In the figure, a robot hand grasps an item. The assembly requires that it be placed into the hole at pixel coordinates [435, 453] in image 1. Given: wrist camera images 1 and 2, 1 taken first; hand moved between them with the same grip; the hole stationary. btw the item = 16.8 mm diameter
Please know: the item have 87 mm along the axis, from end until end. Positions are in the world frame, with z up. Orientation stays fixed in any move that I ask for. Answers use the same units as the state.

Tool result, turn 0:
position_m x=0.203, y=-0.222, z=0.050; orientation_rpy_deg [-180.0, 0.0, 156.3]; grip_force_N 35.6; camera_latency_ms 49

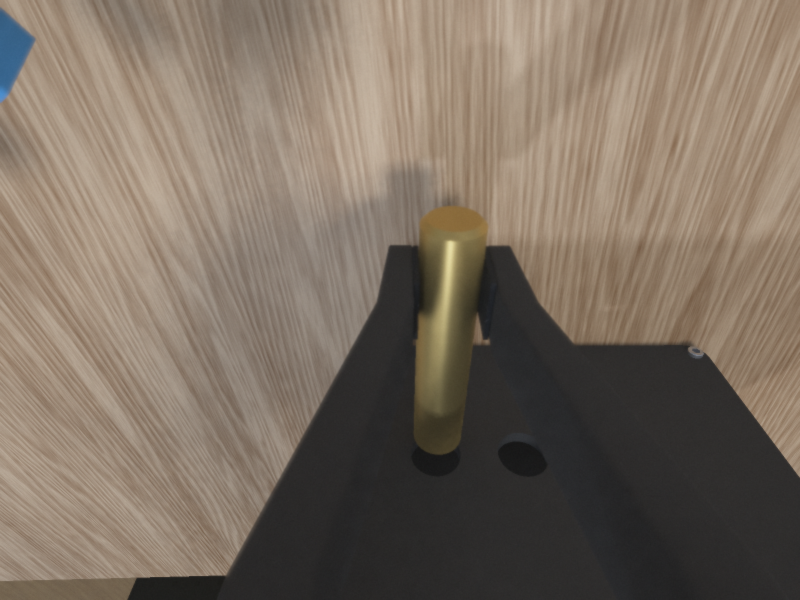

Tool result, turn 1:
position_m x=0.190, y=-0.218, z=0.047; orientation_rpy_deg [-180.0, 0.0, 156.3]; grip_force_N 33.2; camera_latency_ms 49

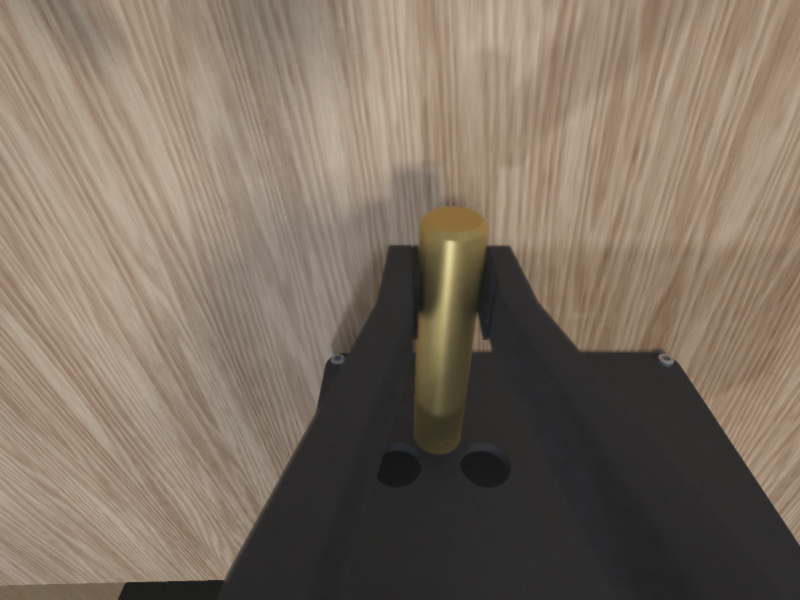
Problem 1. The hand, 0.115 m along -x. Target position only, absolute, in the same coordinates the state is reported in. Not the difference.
x=0.075, y=-0.218, z=0.047
